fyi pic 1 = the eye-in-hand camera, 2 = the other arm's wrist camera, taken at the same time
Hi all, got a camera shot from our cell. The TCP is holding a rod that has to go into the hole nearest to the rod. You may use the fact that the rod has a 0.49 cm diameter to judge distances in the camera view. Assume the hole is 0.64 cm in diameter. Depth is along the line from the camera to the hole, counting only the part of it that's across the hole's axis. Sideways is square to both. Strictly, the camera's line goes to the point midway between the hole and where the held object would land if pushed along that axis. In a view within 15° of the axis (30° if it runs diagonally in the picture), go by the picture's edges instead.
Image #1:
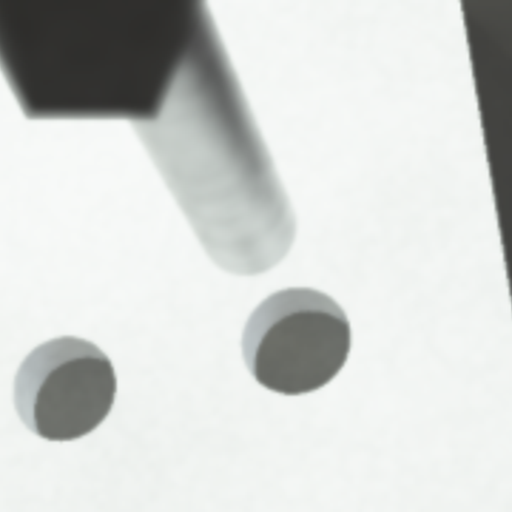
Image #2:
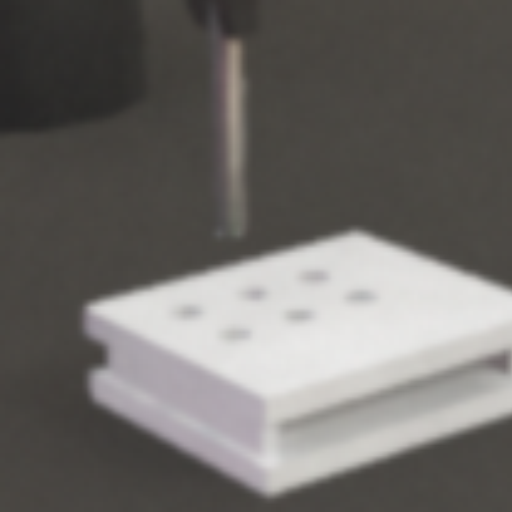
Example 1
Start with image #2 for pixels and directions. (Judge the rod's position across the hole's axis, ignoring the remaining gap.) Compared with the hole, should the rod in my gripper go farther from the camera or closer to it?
It should go farther from the camera.
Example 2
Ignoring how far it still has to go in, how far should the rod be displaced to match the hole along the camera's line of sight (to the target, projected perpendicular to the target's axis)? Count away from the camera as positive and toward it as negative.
+0.7 mm
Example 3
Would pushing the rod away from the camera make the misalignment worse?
No
